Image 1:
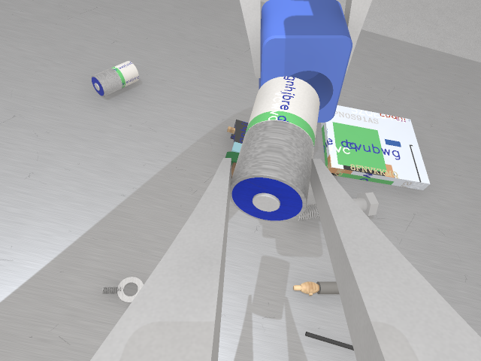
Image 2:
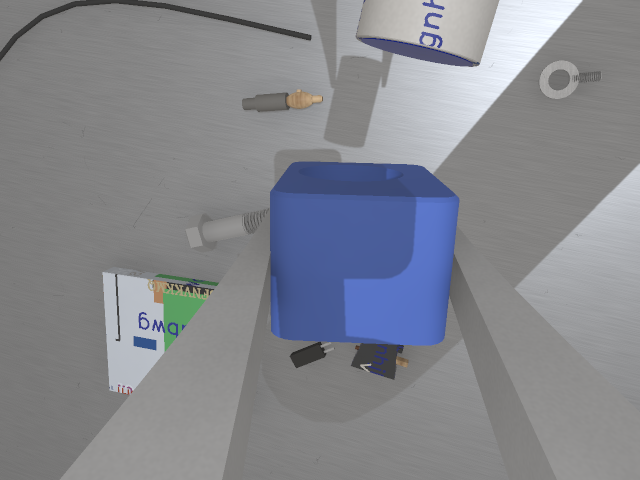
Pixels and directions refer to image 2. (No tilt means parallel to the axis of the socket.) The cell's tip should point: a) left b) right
b
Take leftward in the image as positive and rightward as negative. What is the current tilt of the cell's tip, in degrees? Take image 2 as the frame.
11°
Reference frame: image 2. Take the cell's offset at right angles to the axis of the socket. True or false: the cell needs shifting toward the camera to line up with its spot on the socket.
False
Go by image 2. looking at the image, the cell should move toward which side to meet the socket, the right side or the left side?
the left side
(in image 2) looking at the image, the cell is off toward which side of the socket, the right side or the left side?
the right side
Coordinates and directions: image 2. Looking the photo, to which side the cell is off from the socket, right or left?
Right
